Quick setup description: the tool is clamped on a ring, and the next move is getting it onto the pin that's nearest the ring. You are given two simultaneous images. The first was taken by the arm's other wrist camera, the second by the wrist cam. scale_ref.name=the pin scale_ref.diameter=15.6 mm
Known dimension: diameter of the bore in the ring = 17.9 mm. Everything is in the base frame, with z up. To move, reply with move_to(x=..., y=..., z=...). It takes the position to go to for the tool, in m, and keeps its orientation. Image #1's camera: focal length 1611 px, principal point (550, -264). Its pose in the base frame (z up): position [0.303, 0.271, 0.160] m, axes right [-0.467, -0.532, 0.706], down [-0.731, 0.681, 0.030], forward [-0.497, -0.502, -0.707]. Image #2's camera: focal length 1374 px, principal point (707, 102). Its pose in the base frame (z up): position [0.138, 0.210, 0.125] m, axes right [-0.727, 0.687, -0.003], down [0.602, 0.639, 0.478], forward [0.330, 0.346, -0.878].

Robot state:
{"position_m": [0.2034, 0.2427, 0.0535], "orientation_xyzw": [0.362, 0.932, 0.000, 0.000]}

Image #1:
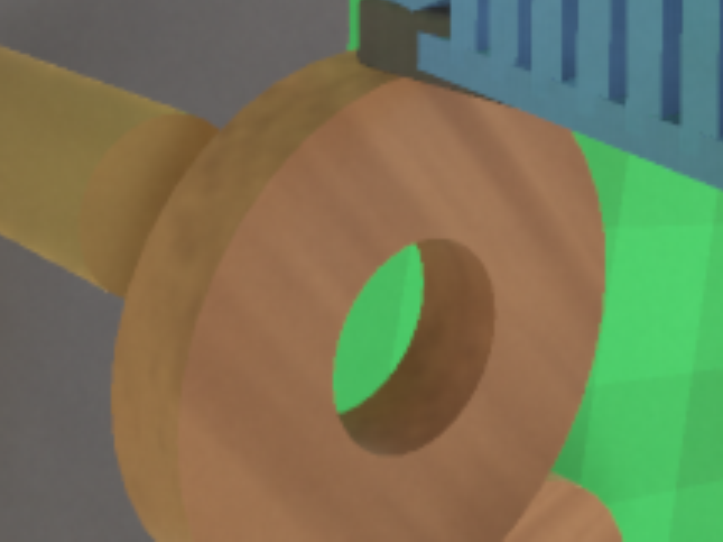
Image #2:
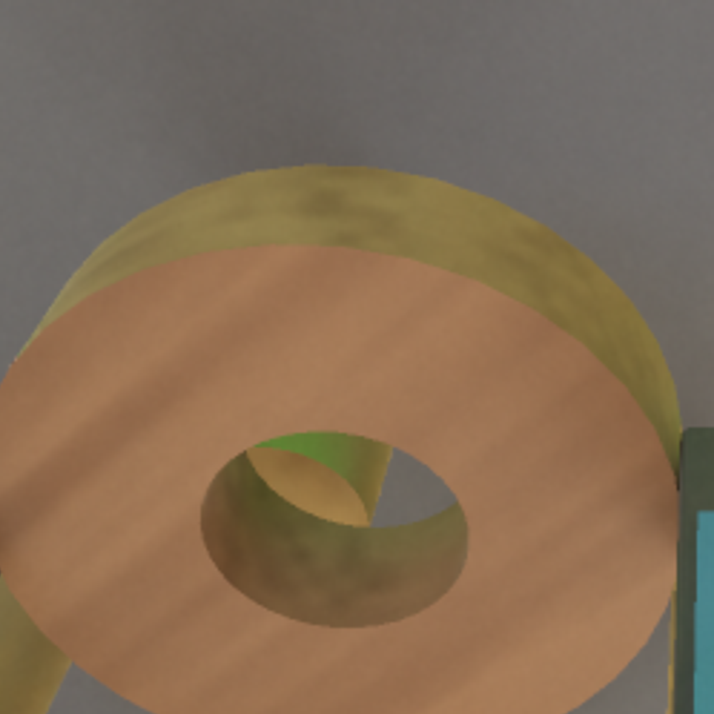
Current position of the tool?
[0.2034, 0.2427, 0.0535]
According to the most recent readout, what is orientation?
[0.362, 0.932, 0.000, 0.000]
